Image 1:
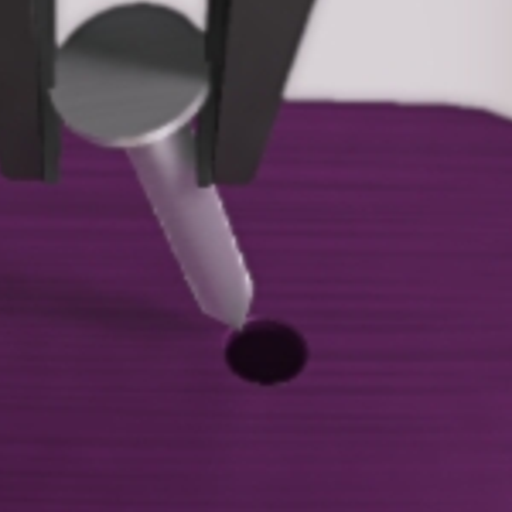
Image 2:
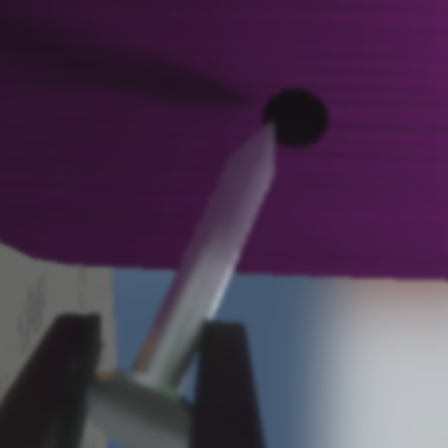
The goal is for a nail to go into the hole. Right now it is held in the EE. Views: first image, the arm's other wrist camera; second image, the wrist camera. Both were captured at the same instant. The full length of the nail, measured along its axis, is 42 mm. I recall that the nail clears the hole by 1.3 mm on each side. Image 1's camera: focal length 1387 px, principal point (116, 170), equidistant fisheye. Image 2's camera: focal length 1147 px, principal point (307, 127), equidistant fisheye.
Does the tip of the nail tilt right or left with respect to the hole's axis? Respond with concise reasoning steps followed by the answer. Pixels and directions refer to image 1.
Tip at (238, 326)
30 mm back along its center line: (167, 158)
If it were straight, that would be at (268, 79)
The difference has a component of 87.9 px left
At about 13.95 px/mm, that's 87.9 / 13.95 = 6.3 mm
Its tail end leans asin(6.3 / 30) = 12° that way, so its tip points right
Answer: Right
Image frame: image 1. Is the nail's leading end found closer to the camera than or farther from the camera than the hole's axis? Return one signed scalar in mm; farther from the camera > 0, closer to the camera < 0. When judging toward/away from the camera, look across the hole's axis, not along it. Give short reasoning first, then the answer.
Image 1: tip at (238, 326), hole at (265, 350)
Image 2: tip at (270, 124), hole at (293, 119)
Let g be the gap along the axis, d the offset away from image 1's camera, and s the offset to the right in image 1
s ≈ -2.7 mm
In image 1 it looks 1.7 mm out along the axis: 0.59 g + 0.81 d + 0.01 s = 1.7
In image 2 it looks 0.6 mm out along the axis: 0.45 g - 0.88 d + 0.18 s = 0.6
Solving: g = 2.7 mm, d = 0.2 mm
Answer: 0.2
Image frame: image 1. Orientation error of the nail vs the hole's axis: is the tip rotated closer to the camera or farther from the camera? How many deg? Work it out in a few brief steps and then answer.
Tip at (238, 326)
30 mm back along its center line: (167, 158)
If it were straight, that would be at (268, 79)
The difference has a component of 75.1 px closer to the camera
At about 9.8 px/mm, that's 75.1 / 9.8 = 7.7 mm
Its tail end leans asin(7.7 / 30) = 15° that way, so its tip points farther from the camera
Answer: Farther, 15°
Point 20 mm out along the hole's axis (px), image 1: (287, 202)
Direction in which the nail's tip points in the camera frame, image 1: [0.24, 0.49, 0.84]
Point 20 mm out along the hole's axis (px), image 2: (293, 210)
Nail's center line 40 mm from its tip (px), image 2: (145, 404)
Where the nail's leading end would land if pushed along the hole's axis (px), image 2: (271, 113)
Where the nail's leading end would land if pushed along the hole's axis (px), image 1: (236, 344)
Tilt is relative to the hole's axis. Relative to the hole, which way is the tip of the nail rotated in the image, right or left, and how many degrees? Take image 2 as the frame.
Right, 15 degrees
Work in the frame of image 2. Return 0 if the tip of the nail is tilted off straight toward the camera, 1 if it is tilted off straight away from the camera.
0
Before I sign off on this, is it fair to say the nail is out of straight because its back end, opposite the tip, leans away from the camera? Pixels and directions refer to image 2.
Yes
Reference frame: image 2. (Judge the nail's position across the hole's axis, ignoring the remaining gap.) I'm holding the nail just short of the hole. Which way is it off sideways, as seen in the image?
Left.
